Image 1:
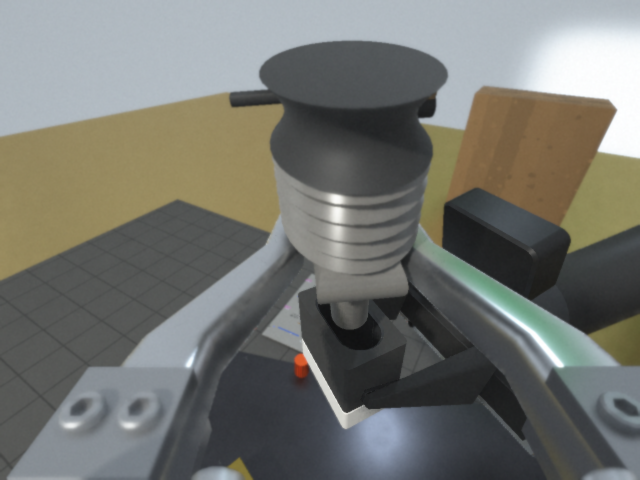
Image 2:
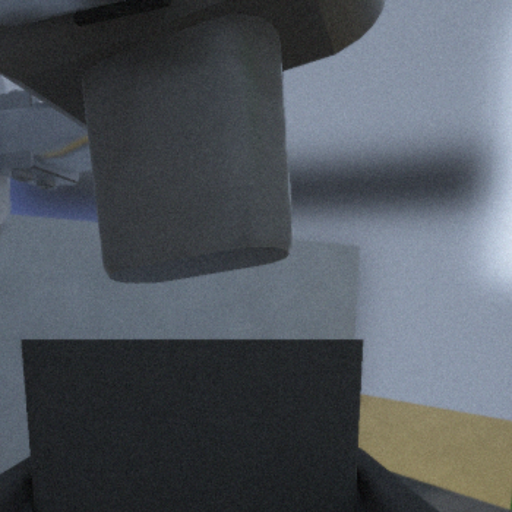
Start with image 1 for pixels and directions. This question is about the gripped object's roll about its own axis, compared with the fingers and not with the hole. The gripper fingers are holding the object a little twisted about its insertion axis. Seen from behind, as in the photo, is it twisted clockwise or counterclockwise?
Counterclockwise
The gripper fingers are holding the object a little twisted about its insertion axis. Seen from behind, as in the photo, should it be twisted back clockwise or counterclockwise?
Clockwise
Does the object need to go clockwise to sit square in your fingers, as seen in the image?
Yes
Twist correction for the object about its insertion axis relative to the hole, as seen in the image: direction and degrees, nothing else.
counterclockwise 21.6°
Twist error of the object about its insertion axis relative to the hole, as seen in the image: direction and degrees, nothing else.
clockwise 21.6°
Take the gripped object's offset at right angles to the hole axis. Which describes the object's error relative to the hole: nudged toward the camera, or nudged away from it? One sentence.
It's nudged toward the camera.
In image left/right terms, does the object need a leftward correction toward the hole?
No
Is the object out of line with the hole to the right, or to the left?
left
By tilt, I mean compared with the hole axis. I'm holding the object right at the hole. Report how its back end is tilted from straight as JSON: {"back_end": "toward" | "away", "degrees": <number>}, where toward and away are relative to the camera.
{"back_end": "toward", "degrees": 6.1}
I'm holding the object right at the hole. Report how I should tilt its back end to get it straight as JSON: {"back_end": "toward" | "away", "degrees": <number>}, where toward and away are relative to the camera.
{"back_end": "away", "degrees": 6.1}
